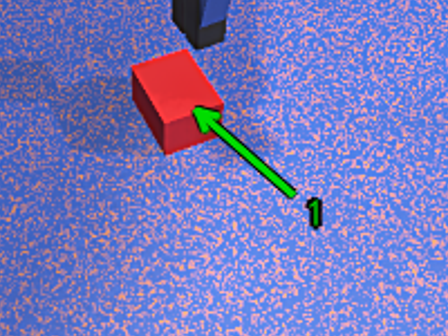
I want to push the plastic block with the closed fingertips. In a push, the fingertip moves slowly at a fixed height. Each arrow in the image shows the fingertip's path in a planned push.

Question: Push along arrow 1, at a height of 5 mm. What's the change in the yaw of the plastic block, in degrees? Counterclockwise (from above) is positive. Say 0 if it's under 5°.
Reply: 24
